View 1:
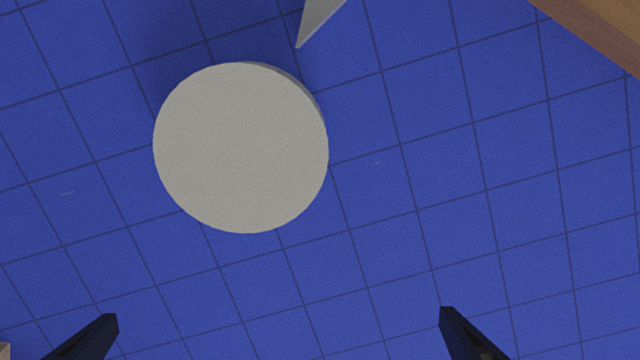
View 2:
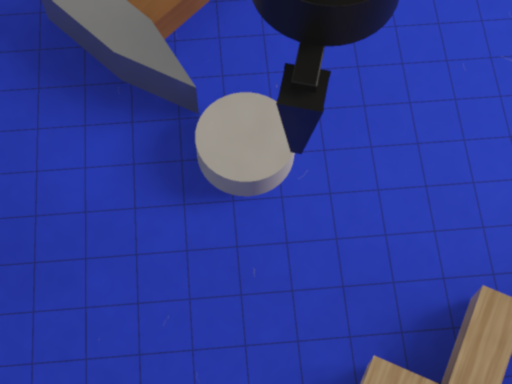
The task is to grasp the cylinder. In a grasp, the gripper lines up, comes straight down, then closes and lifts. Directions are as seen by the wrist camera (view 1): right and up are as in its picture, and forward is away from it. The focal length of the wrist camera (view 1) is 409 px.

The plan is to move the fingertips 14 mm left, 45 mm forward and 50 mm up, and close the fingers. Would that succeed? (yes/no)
yes

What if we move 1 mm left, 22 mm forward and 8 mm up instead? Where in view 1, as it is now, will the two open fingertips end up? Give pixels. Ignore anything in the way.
(148, 271) and (414, 266)

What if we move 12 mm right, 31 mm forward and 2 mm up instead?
(200, 284) and (447, 279)

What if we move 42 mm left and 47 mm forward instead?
(68, 278) and (290, 273)

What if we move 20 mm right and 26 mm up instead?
(193, 221) and (514, 215)
